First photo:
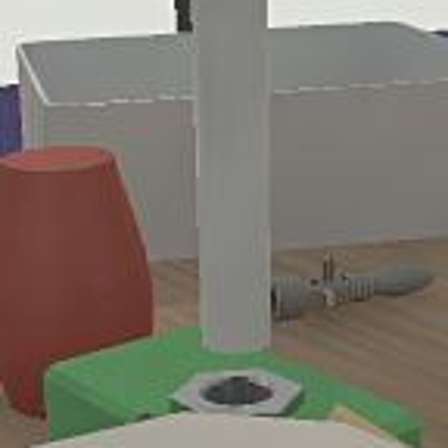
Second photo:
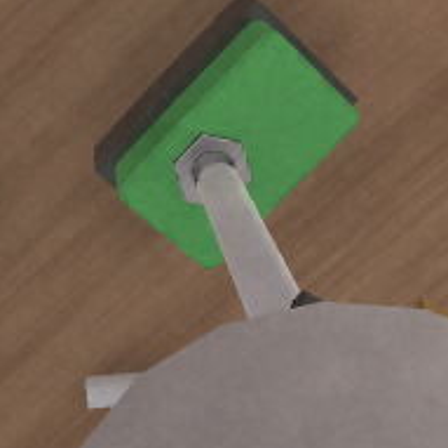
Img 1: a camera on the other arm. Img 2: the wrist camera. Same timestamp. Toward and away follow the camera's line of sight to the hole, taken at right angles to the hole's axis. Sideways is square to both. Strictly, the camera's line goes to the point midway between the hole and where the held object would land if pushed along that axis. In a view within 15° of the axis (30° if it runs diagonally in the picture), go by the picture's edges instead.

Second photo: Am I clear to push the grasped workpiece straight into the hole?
Yes. It's lined up and straight, so slide it straight in.
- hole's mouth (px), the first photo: (237, 390)
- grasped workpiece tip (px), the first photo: (236, 341)
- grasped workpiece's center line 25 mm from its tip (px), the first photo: (233, 211)
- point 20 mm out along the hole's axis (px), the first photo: (235, 291)
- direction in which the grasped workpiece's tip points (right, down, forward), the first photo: [0.03, 0.91, 0.41]
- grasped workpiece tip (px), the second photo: (218, 183)
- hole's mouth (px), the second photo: (213, 173)
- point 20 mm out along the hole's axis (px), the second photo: (223, 194)
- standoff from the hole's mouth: 10.1 mm
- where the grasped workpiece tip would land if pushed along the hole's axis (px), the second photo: (213, 173)
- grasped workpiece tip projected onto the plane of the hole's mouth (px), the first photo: (237, 390)
